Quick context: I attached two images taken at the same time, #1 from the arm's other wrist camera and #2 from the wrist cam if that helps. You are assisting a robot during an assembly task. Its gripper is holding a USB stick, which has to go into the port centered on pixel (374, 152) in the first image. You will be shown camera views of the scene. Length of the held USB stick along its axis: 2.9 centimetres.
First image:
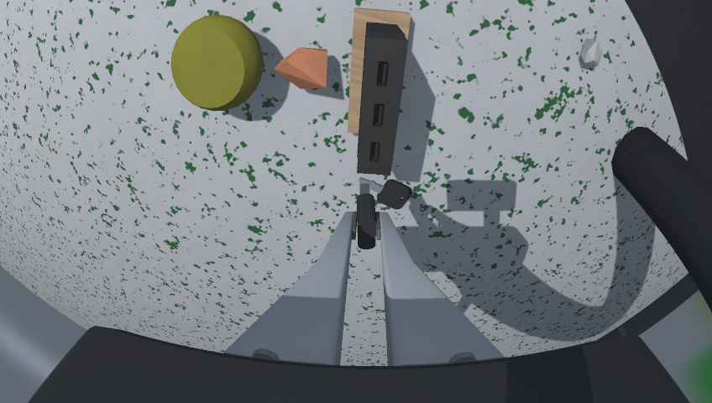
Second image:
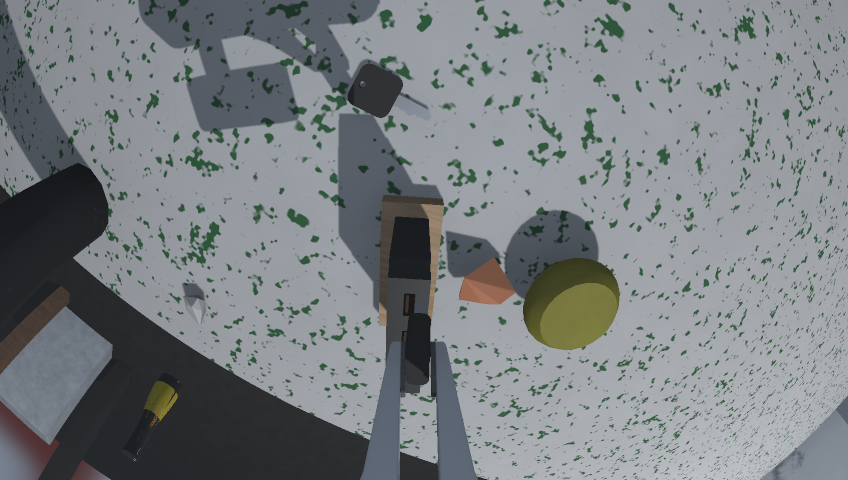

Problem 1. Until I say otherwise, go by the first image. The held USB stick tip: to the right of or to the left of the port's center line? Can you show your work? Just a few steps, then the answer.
Tip at (364, 192), port at (374, 152)
Gap along the axis ≈ 21.0 mm
Pushed straight in, it lands at (364, 170)
Its miss has a component of 10.0 px to the left
Scale that way ≈ 1.84 px/mm
Offset = 10.0 / 1.84 = 5.4 mm
So: left
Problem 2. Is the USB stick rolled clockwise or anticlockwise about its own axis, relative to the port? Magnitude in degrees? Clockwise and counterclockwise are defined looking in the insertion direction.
4° anticlockwise
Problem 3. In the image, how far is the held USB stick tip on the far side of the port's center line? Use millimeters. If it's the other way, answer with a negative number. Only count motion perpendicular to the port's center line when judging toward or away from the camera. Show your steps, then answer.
The first image: tip at (364, 192), port at (374, 152)
The second image: tip at (421, 313), port at (409, 305)
Let g be the gap along the axis, d the offset away from the first image's camera, and s the offset to the right in the first image
s ≈ -5.4 mm
In the first image it looks 19.9 mm out along the axis: 0.49 g + 0.87 d + 0.03 s = 19.9
In the second image it looks 3.0 mm out along the axis: 0.59 g - 0.81 d + 0.05 s = 3.0
Solving: g = 21.0 mm, d = 11.2 mm
So: 11.2
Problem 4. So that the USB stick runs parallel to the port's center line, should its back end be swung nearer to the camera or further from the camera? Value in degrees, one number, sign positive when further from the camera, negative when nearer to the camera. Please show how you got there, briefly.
Tip at (364, 192)
20 mm back along its center line: (366, 220)
If it were straight, that would be at (363, 219)
The difference has a component of 0.6 px further from the camera
At about 1.66 px/mm, that's 0.6 / 1.66 = 0.4 mm
Its back end leans asin(0.4 / 20) = 1° that way, so its tip points nearer to the camera
So: -1
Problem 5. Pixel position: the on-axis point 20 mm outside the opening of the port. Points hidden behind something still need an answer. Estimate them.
(375, 172)
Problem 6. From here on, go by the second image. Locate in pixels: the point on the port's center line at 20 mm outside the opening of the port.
(408, 333)
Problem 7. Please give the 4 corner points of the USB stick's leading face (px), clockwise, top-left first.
(415, 300), (427, 300), (426, 325), (415, 325)
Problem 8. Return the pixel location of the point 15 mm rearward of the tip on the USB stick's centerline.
(419, 338)
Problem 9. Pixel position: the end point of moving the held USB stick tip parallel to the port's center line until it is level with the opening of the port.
(420, 284)
